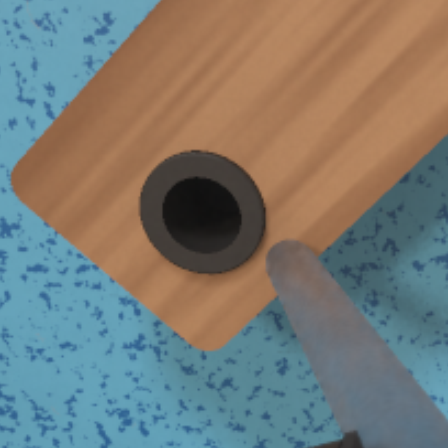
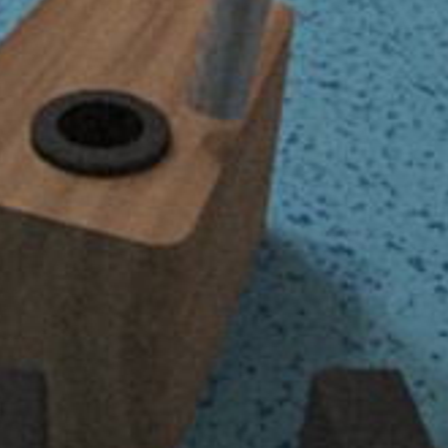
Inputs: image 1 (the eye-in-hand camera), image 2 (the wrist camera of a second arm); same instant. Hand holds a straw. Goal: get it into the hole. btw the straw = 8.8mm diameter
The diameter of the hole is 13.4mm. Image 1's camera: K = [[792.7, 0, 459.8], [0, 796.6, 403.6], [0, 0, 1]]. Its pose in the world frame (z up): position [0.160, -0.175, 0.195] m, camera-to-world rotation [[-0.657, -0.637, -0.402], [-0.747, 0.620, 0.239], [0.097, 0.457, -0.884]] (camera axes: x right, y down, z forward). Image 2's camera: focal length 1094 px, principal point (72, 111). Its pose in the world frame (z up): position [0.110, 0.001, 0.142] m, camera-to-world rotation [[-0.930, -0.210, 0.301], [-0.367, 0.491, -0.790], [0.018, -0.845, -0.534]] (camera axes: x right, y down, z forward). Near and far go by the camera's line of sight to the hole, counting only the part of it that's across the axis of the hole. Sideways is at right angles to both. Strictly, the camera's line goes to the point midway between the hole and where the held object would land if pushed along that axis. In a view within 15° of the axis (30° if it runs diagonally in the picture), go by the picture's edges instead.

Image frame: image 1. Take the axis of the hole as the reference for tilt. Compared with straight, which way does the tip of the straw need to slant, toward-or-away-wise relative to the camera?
Toward the camera
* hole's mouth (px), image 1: (202, 216)
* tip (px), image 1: (290, 264)
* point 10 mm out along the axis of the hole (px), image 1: (190, 231)
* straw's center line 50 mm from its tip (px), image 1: (340, 344)
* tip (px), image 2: (214, 108)
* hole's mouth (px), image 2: (100, 124)
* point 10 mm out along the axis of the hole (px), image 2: (102, 66)
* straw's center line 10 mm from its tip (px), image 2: (229, 44)
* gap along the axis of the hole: 3 mm
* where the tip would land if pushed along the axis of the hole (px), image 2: (212, 127)
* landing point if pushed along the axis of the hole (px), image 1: (292, 258)
